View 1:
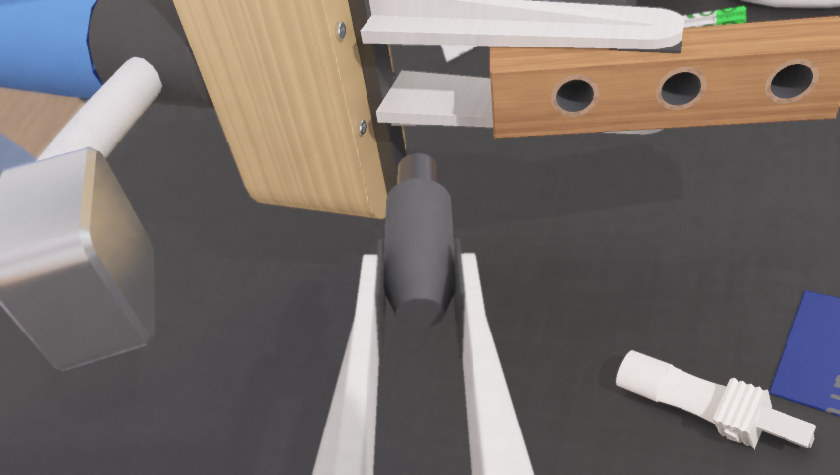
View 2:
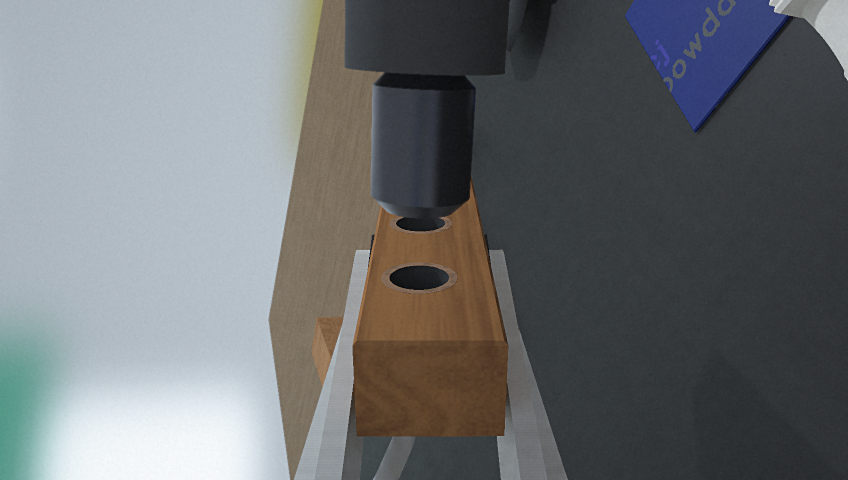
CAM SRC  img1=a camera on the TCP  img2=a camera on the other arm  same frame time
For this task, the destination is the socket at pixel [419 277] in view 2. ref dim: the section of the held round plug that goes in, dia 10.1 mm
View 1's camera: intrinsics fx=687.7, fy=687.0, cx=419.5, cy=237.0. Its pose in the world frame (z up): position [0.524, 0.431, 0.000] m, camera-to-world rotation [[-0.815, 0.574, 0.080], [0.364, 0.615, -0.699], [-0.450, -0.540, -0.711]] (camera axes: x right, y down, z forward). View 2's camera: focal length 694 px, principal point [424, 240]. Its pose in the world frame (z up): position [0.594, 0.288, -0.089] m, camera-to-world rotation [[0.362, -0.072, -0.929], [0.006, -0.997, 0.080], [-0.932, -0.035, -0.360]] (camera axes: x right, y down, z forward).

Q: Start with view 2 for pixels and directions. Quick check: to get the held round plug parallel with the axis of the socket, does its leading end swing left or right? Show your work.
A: Leading end at [419, 209]
10 mm back along its center line: [423, 111]
If it were straight, that would be at [418, 112]
The difference has a component of 4.4 px right
At about 10.17 px/mm, that's 4.4 / 10.17 = 0.4 mm
Its back end leans asin(0.4 / 10) = 2° that way, so its leading end points left
Final answer: Right

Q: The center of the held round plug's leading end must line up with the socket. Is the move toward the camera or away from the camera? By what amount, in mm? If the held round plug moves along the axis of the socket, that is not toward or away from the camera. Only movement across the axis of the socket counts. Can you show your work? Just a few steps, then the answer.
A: View 2: leading end at [419, 209], socket at [419, 277]
View 1: leading end at [417, 165], socket at [574, 96]
Let g be the gap along the axis, d the offset away from view 2's camera, and s the offset to the right in view 2
s ≈ 0.1 mm
In view 2 it looks 7.0 mm out along the axis: 0.91 g + 0.41 d = 7.0
In view 1 it looks -41.0 mm across the axis (right is positive): 0.99 d - 0.15 s = -41.0
Solving: g = 26.3 mm, d = -41.4 mm
Final answer: Away, 41.4 mm

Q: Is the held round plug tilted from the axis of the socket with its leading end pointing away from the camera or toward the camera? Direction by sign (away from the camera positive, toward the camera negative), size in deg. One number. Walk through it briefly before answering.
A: Leading end at [419, 209]
10 mm back along its center line: [423, 111]
If it were straight, that would be at [418, 112]
The difference has a component of 1.5 px away from the camera
At about 1.9 px/mm, that's 1.5 / 1.9 = 0.8 mm
Its back end leans asin(0.8 / 10) = 5° that way, so its leading end points toward the camera
Final answer: -5
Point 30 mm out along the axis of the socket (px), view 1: [586, 163]
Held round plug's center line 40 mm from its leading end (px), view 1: [419, 285]
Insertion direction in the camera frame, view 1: [0.07, -0.69, 0.72]
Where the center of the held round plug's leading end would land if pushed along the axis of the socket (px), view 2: [421, 423]
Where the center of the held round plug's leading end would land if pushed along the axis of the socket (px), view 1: [424, 108]

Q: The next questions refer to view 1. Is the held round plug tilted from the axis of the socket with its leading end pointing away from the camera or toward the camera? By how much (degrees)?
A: Toward, 2 degrees

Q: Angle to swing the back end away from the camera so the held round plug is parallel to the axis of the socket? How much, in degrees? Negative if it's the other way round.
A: -2

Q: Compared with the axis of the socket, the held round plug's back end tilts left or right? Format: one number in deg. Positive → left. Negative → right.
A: -5

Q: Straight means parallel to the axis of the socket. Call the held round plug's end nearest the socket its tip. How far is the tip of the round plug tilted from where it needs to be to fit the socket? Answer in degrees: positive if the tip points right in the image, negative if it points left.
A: -5°

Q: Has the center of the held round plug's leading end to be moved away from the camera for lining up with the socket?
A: No
